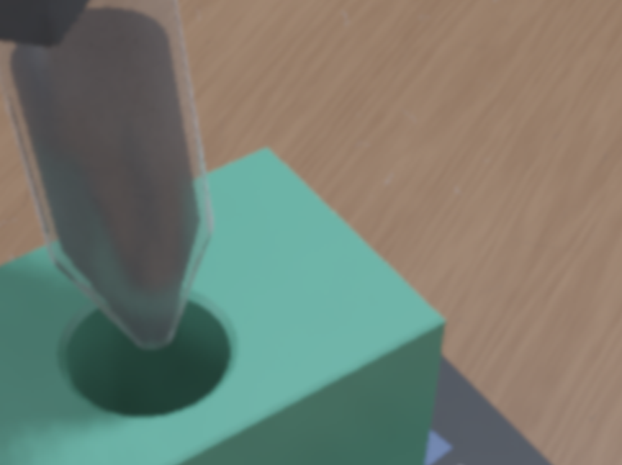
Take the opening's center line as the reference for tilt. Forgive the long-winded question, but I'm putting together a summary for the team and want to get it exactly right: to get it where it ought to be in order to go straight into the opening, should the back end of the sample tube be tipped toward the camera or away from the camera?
Toward

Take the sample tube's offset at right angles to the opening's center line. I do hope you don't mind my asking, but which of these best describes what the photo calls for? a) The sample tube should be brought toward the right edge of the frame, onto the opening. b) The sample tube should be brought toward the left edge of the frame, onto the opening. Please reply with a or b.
b

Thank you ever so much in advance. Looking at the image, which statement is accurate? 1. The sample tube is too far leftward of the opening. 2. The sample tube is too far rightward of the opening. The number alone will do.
2

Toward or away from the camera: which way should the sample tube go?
Away from the camera

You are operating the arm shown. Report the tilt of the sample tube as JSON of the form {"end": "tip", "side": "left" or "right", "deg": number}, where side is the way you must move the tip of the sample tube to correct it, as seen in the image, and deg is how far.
{"end": "tip", "side": "left", "deg": 5}

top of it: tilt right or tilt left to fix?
right
